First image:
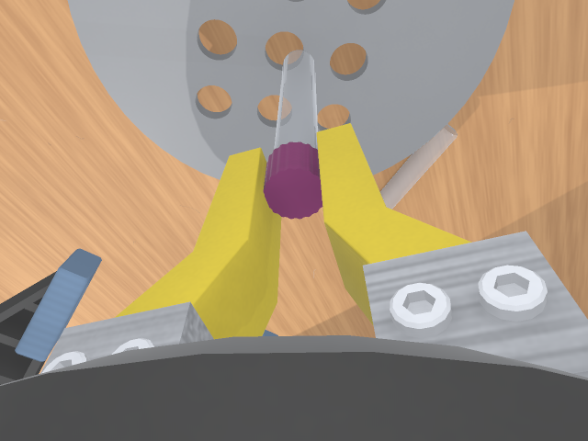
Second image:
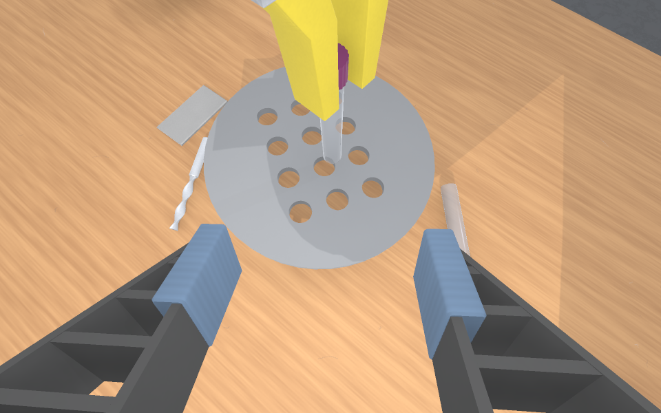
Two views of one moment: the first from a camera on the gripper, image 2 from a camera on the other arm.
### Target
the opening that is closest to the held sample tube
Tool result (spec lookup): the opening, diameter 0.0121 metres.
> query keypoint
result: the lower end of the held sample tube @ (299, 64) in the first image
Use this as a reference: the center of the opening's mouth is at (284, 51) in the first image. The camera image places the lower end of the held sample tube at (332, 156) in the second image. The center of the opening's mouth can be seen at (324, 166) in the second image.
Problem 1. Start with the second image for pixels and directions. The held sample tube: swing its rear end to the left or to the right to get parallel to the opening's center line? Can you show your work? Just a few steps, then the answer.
Tip at (332, 156)
30 mm back along its center line: (331, 121)
If it were straight, that would be at (335, 121)
The difference has a component of 3.8 px to the left
At about 2.37 px/mm, that's 3.8 / 2.37 = 1.6 mm
Its rear end leans asin(1.6 / 30) = 3° that way, so its tip points to the right
So: Right
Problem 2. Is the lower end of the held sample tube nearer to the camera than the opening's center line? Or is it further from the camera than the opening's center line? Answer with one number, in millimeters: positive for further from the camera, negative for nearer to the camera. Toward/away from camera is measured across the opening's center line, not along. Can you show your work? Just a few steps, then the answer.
The second image: tip at (332, 156), opening at (324, 166)
The first image: tip at (299, 64), opening at (284, 51)
Let g be the gap along the axis, d the offset away from the second image's camera, and s the offset to the right in the second image
s ≈ 3.9 mm
In the second image it looks 5.2 mm out along the axis: 0.45 g + 0.89 d - 0.03 s = 5.2
In the first image it looks 3.7 mm out along the axis: 0.36 g - 0.78 d + 0.52 s = 3.7
Solving: g = 8.4 mm, d = 1.7 mm
So: 1.7
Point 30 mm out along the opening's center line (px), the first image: (285, 96)
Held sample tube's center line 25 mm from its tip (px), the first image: (297, 102)
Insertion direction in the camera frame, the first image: [-0.03, -0.67, 0.74]
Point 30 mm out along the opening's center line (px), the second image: (325, 135)
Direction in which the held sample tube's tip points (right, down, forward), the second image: [0.02, 0.32, 0.95]
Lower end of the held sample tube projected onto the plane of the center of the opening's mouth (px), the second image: (331, 163)
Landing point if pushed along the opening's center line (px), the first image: (298, 54)
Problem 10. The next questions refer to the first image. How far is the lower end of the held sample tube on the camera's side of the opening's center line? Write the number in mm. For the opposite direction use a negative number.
-1.0
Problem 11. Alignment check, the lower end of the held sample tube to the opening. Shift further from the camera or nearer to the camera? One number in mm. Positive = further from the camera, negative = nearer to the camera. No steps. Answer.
-1.0
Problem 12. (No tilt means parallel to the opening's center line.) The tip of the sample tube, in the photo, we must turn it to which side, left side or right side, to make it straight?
left
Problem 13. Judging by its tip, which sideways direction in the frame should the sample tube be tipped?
Left
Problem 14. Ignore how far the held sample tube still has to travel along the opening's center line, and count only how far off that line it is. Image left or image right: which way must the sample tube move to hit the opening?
Image left
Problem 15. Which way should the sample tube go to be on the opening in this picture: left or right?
left
